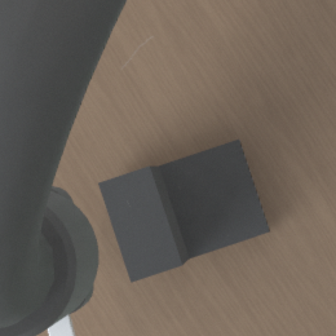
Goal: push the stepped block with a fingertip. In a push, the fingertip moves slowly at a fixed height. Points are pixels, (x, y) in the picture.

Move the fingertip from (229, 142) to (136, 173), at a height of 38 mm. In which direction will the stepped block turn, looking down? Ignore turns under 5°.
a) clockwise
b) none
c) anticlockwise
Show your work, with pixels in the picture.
In the picture, it goes mostly left.
The center of mass is at (163, 216).
The push's line passes above the center of mass.
Pushing left, above the center of mass, turns it counterclockwise.
Answer: c
